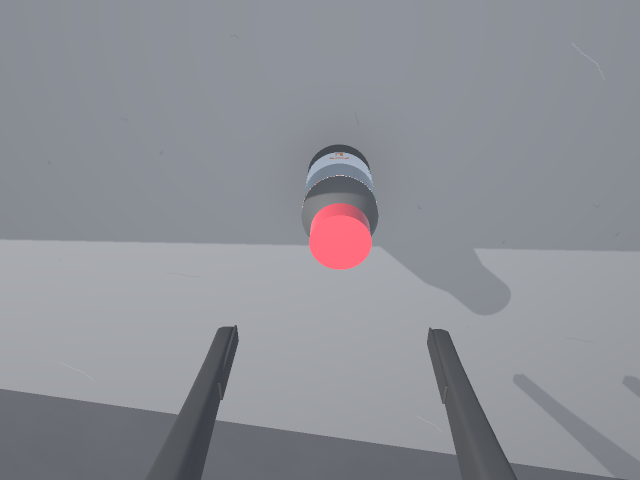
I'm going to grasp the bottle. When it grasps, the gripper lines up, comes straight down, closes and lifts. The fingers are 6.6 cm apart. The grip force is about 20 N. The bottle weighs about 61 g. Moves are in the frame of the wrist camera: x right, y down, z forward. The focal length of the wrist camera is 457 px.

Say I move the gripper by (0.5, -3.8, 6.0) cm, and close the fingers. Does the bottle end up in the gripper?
Yes.
